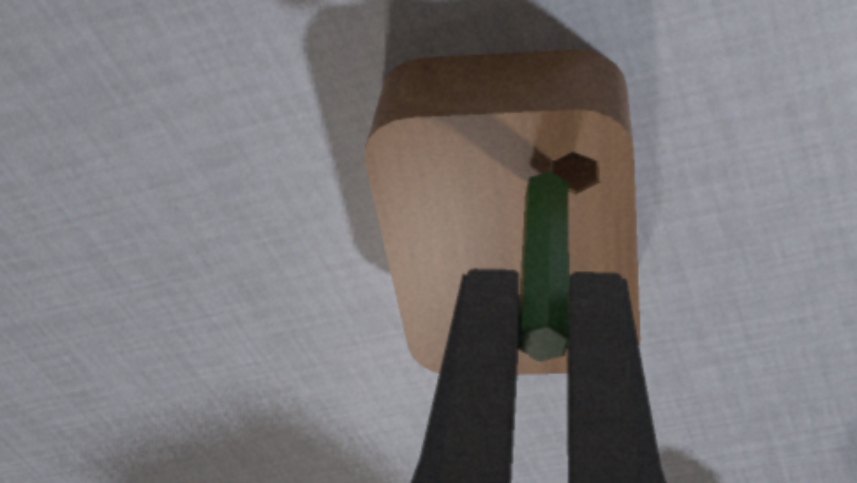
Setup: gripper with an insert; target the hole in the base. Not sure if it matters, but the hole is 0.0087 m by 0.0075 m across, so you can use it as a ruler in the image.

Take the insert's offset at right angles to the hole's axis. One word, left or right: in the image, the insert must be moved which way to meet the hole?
right
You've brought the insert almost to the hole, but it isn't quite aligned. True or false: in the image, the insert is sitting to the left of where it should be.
True
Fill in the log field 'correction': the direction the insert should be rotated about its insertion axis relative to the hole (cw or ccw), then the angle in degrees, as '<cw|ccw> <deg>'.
ccw 14.6
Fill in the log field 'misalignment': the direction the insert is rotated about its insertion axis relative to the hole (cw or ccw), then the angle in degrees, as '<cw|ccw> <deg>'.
cw 14.6
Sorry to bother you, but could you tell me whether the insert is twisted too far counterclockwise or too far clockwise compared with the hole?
Clockwise
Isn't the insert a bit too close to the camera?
No
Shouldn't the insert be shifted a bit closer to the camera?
Yes
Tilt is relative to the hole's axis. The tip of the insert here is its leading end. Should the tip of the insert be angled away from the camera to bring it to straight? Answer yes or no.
no
